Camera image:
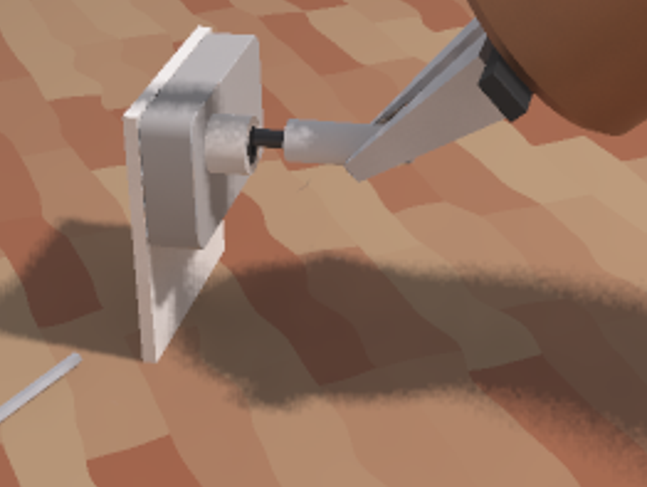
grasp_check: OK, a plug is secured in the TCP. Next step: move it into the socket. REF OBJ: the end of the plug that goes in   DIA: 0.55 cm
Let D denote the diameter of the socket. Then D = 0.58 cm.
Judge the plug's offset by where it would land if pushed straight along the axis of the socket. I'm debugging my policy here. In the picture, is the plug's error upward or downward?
Upward
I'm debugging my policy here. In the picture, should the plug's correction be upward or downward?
Downward
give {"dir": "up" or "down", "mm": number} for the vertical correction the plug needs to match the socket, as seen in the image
{"dir": "down", "mm": 2.4}
